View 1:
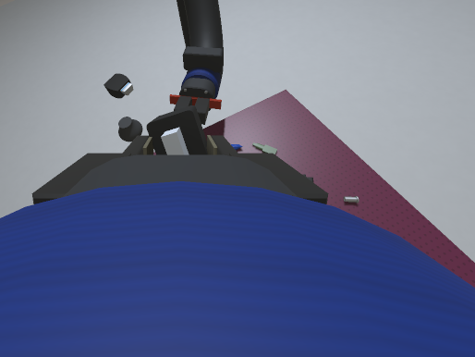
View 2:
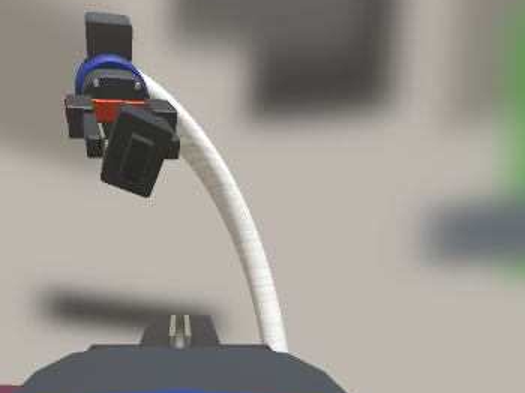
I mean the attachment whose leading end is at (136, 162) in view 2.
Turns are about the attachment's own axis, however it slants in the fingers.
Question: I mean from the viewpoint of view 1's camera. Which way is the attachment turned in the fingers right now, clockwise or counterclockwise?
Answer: Counterclockwise
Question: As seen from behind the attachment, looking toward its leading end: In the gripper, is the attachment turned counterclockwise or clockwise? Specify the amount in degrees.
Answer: 19° counterclockwise
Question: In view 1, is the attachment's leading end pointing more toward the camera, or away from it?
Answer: Away
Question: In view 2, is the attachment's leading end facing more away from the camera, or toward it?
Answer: Toward
